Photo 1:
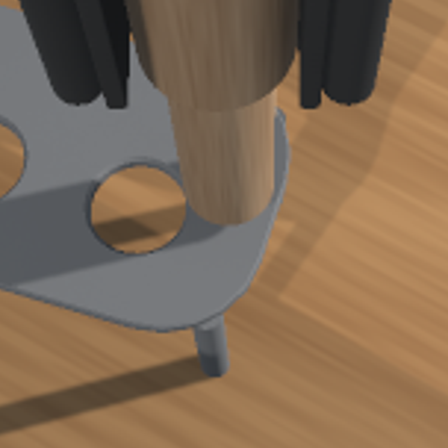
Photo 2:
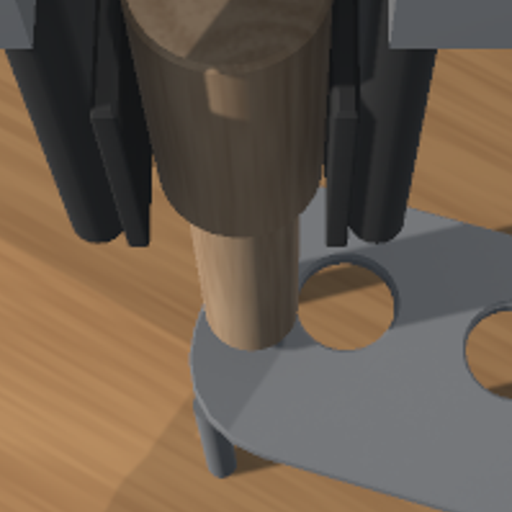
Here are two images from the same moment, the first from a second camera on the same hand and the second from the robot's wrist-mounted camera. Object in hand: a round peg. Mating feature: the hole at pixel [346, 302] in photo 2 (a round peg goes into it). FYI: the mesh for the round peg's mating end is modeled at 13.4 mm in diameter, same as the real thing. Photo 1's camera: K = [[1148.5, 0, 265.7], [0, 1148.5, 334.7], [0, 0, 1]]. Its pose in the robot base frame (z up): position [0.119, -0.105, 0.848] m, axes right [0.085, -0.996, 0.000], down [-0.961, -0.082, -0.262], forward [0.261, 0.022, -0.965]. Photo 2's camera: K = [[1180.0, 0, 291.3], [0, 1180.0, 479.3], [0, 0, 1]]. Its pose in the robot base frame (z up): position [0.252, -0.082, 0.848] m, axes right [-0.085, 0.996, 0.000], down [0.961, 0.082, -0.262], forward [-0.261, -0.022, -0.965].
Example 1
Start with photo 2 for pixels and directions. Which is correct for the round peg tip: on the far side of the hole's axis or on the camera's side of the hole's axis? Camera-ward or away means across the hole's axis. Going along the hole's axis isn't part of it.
Camera's side
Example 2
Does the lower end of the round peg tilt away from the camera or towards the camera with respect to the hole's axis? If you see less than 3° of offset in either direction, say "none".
none
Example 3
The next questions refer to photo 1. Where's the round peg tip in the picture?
[228, 183]
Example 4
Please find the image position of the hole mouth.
[137, 205]
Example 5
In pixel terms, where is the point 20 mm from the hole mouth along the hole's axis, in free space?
[121, 149]
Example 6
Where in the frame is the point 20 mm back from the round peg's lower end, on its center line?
[223, 121]
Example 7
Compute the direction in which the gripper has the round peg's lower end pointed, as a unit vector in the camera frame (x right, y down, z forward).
[0.00, 0.27, 0.96]
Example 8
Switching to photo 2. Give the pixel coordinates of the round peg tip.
[251, 307]
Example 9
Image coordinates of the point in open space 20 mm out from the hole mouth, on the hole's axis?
[352, 239]
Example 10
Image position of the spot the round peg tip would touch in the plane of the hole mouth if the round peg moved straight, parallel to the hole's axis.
[252, 316]
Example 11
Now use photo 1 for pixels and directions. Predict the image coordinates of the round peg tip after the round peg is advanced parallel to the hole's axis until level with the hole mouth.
[229, 191]
